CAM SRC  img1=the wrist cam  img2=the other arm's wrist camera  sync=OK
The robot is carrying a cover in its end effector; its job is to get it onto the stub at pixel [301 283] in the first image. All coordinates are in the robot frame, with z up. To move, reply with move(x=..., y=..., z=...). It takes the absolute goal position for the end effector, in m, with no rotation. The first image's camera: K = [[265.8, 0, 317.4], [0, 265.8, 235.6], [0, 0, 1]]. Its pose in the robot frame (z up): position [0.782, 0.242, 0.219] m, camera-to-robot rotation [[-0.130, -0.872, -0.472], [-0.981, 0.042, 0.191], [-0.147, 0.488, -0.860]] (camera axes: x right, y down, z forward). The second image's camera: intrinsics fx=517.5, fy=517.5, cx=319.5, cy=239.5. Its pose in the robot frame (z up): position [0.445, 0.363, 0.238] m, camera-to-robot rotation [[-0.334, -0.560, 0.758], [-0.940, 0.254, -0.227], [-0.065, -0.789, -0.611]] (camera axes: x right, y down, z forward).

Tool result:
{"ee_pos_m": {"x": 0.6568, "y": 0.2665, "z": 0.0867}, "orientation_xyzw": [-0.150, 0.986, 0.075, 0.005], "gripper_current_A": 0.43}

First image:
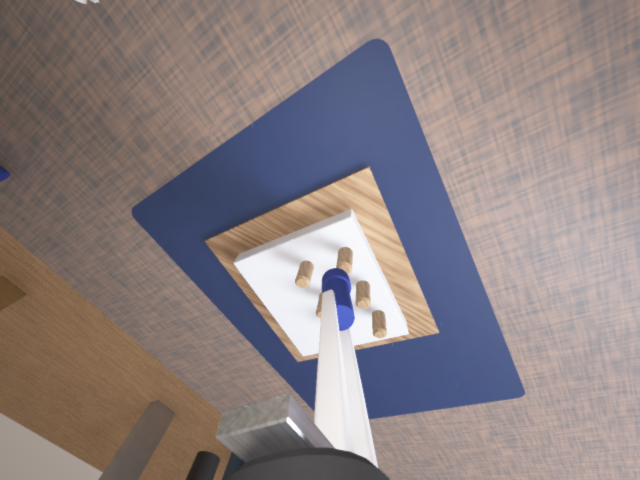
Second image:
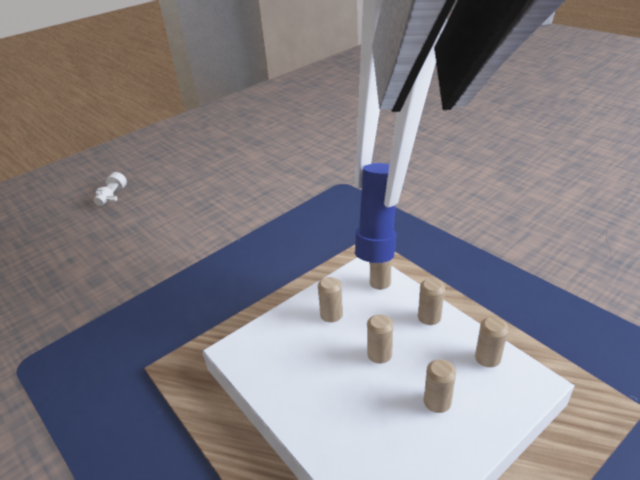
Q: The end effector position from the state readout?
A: {"x": 0.6568, "y": 0.2665, "z": 0.0867}
